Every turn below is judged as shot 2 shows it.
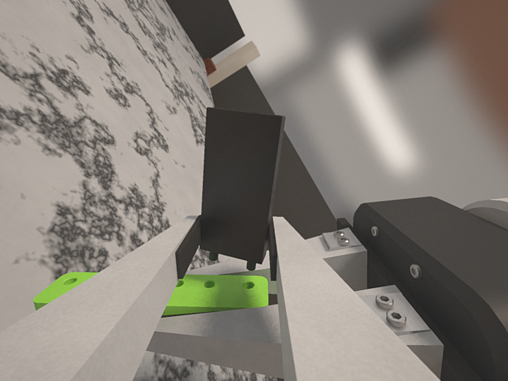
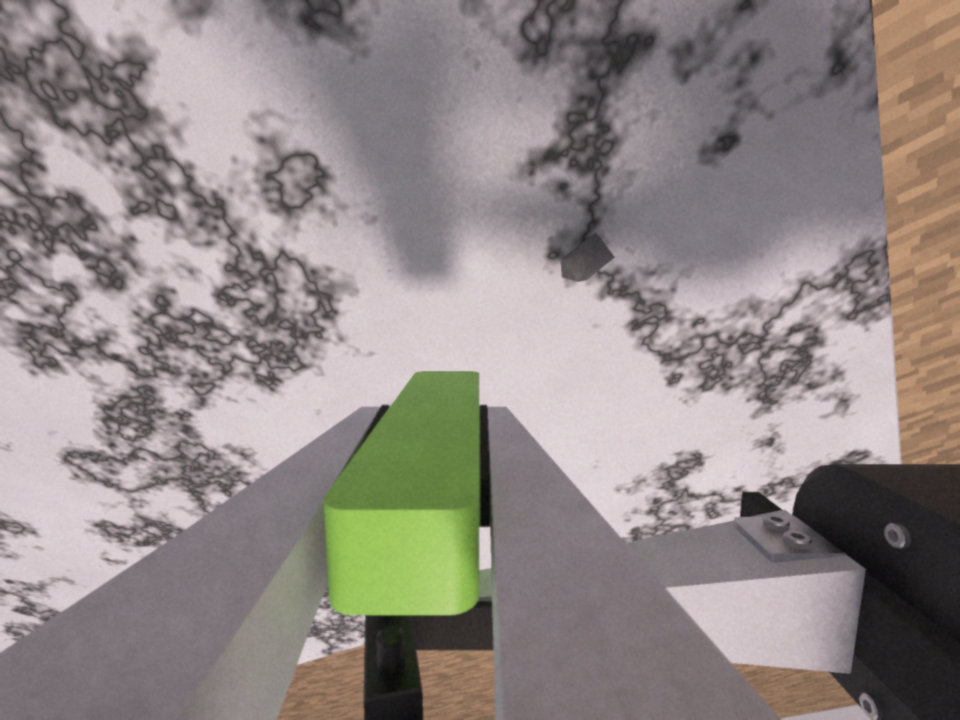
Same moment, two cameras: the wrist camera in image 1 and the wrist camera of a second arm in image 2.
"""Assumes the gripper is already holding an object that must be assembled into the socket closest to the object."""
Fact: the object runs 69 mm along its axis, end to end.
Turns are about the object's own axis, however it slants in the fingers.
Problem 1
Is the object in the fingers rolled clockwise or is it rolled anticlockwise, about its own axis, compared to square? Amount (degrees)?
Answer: 13.4° anticlockwise

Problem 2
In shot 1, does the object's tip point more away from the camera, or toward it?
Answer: Away
